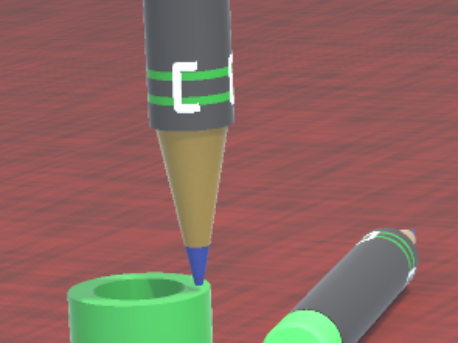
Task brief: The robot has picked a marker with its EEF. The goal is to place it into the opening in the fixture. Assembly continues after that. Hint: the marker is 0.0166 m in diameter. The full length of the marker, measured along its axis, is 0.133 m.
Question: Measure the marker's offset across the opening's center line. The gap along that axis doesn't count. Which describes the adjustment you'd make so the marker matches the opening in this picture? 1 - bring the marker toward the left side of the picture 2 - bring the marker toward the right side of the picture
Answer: 1
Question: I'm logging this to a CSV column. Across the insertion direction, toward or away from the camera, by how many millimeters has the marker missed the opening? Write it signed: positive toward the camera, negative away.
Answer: 3.9
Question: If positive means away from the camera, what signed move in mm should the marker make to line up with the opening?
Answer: +3.9 mm
